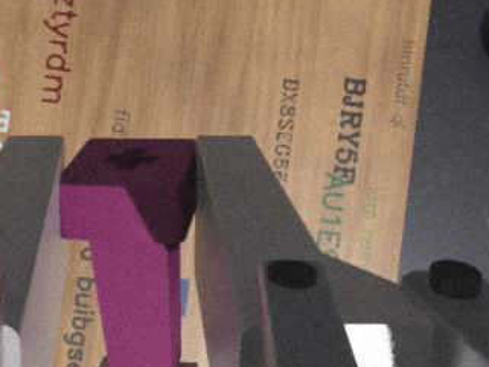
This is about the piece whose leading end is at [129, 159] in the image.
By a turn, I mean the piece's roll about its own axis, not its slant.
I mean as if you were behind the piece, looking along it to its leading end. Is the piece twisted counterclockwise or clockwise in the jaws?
Counterclockwise
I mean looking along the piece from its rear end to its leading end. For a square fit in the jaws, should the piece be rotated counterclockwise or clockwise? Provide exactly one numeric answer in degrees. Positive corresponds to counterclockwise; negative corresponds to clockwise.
-13
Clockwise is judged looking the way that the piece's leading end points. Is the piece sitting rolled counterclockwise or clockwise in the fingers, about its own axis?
Counterclockwise
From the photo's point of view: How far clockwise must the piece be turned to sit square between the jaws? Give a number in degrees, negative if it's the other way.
-13
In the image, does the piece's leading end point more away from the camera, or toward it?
Toward
